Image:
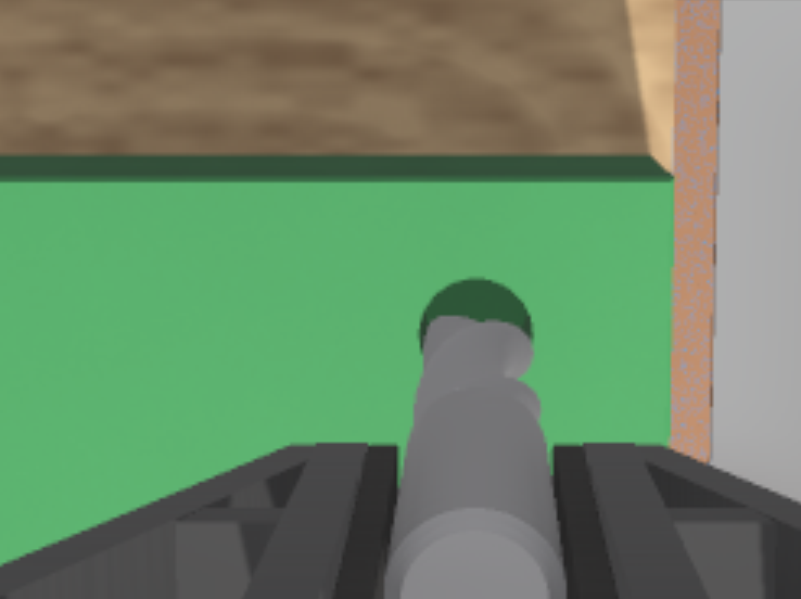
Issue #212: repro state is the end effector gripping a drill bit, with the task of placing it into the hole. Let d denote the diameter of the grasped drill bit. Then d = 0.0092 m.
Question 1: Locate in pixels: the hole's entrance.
(476, 335)
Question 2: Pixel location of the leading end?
(478, 347)
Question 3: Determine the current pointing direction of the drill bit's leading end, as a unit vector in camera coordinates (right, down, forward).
[0.00, -0.19, 0.98]
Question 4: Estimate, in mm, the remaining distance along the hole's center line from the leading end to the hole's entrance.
Can't tell exactly from nearly end-on: roughly 0 to 14 mm. A side view would settle it.
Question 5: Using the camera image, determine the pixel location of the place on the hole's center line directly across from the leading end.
(476, 347)
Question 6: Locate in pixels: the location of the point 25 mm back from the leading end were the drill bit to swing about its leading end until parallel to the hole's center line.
(478, 407)
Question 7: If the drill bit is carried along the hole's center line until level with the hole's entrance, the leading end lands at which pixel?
(478, 335)
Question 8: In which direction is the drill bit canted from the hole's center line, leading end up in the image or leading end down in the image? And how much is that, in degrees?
0°
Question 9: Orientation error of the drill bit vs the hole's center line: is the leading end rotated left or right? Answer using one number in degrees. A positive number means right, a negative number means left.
0
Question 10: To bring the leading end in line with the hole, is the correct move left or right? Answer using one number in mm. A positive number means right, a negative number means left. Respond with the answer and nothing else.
0
